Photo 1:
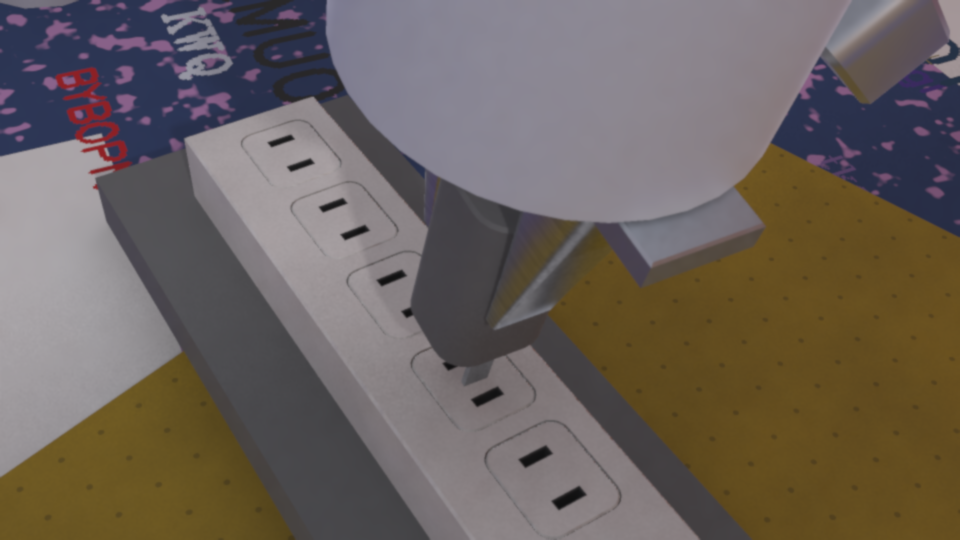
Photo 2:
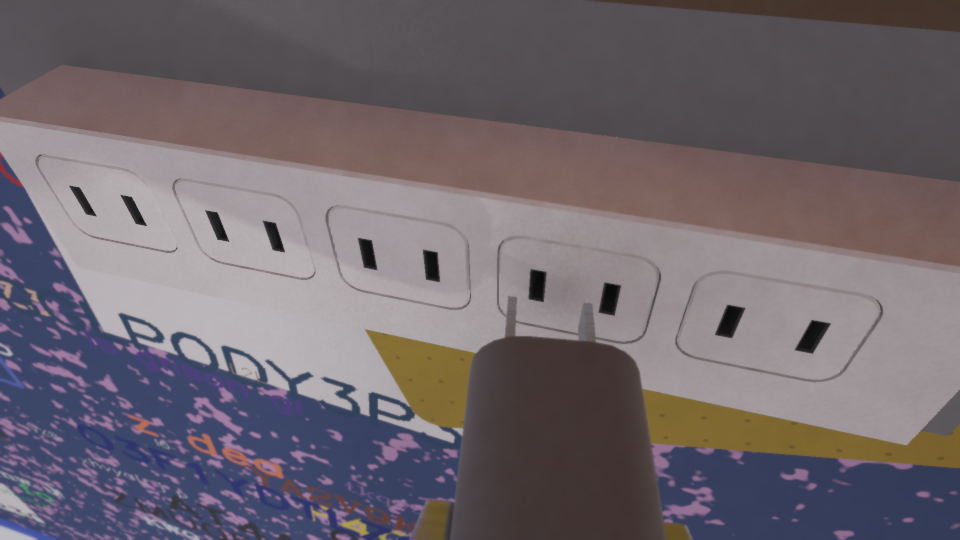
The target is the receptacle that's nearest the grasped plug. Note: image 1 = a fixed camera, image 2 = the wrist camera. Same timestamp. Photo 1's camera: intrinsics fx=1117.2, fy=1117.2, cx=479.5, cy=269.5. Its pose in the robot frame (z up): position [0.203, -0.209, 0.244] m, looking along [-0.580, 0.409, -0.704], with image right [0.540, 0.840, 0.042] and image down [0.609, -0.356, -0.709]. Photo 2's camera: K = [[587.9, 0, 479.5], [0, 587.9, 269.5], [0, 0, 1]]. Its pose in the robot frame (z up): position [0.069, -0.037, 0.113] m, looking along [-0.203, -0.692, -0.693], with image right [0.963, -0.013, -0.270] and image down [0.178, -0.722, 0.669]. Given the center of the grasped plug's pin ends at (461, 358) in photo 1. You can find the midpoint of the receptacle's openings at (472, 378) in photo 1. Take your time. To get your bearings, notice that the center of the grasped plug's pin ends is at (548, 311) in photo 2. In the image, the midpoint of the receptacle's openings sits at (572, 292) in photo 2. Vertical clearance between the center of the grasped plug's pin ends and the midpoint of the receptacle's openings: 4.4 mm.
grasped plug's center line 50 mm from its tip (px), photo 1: (505, 225)
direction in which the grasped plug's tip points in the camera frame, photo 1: [-0.19, 0.60, 0.78]
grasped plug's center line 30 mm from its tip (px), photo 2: (549, 469)
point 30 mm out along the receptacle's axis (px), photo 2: (538, 442)
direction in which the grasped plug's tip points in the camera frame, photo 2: [0.08, -0.65, 0.75]
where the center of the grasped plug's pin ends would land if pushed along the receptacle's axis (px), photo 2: (552, 293)
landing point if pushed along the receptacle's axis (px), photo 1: (460, 370)

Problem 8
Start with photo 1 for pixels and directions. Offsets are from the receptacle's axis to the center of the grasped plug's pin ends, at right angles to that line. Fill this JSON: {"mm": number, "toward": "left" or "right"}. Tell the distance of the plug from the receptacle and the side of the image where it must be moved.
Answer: {"mm": 3.0, "toward": "right"}

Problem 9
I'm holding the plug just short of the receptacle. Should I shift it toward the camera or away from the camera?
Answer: I should shift it toward the camera.

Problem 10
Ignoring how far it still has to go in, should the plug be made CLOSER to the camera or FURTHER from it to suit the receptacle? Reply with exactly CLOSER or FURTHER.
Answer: CLOSER

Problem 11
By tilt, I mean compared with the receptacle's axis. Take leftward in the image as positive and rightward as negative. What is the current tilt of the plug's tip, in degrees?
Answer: 9°

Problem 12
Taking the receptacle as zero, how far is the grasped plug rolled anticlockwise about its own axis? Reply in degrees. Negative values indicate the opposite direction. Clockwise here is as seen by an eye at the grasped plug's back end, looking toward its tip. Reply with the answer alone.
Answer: -3

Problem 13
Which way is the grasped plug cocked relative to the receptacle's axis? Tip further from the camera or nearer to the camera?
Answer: further

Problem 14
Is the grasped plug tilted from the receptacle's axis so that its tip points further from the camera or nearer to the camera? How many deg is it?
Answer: further, 8°

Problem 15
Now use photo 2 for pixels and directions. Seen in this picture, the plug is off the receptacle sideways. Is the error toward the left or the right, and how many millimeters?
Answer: Toward the left, 3.4 mm

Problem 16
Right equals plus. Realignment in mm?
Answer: 3.4 mm

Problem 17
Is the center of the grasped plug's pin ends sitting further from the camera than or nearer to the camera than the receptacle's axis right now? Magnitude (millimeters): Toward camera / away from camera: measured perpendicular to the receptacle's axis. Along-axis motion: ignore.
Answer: further, 1.5 mm

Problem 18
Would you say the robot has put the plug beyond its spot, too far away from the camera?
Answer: Yes

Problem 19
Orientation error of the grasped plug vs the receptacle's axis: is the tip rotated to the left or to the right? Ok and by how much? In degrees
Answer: left, 11°
